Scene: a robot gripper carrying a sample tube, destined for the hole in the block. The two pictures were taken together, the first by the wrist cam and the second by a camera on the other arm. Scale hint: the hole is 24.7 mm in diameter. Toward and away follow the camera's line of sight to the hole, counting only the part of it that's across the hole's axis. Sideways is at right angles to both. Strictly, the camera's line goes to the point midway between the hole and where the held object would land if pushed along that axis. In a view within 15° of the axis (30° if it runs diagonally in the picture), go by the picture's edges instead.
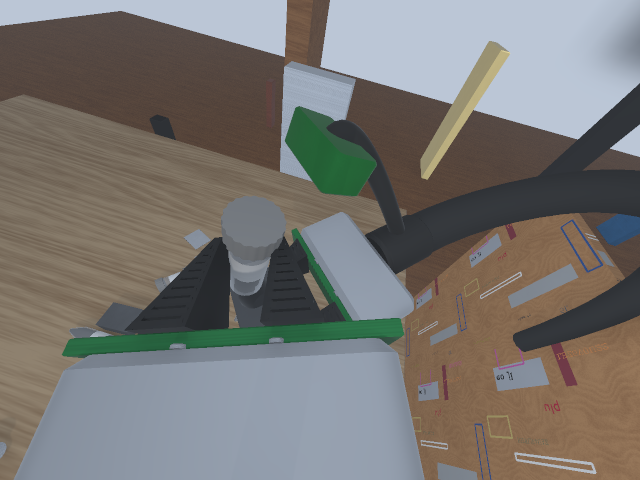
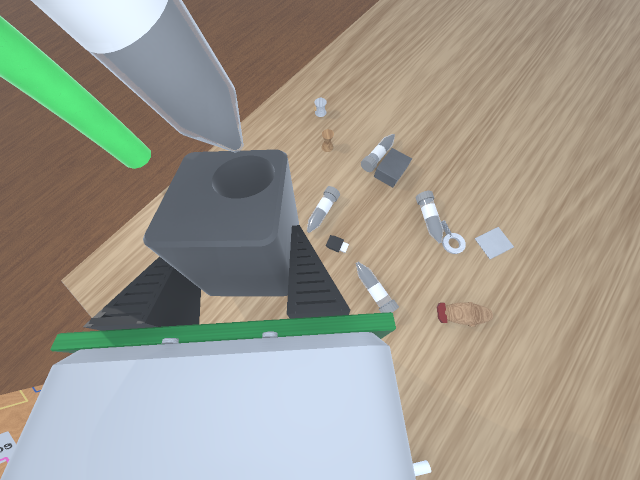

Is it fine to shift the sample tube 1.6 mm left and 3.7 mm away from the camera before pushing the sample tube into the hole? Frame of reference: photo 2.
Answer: No. That move goes the wrong way. Tilt the sample tube's tail end 15° right and 16° away from the camera, pivoting on its tip. Move the sample tube 1.6 mm left and 3.7 mm towards the camera. Then push it straight in.
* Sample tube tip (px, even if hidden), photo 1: [244, 289]
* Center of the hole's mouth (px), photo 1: [254, 292]
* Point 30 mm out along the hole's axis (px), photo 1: [240, 276]
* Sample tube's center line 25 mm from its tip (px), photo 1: [246, 276]
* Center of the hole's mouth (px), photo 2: [243, 175]
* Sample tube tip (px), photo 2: [236, 145]
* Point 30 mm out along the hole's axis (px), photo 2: [209, 89]
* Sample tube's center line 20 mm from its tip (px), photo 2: [199, 101]
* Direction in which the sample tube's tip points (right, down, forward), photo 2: [0.19, 0.20, 0.96]
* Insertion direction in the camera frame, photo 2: [0.05, 0.53, 0.85]
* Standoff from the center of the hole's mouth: 10.0 mm
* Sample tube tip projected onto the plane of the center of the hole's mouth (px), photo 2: [245, 168]
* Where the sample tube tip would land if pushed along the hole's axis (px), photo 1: [249, 294]
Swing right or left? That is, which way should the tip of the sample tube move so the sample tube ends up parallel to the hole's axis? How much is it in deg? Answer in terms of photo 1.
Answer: 22° right
